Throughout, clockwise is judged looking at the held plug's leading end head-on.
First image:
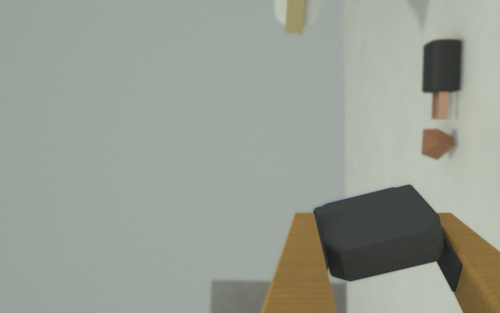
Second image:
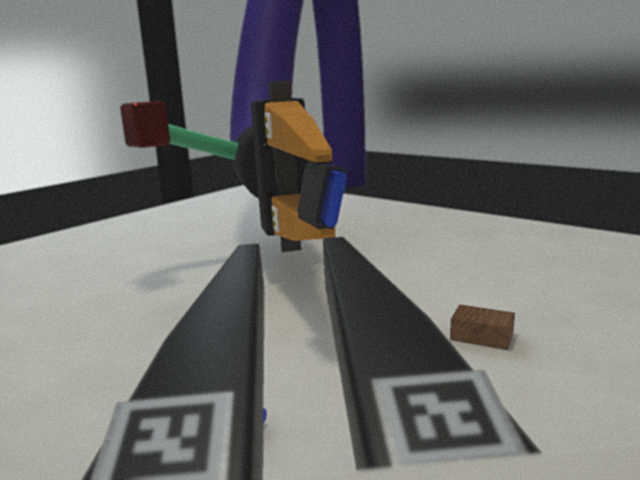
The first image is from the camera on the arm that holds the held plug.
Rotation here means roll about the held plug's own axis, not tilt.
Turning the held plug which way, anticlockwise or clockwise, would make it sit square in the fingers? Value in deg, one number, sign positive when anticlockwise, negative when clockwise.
15
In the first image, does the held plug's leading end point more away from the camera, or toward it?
away
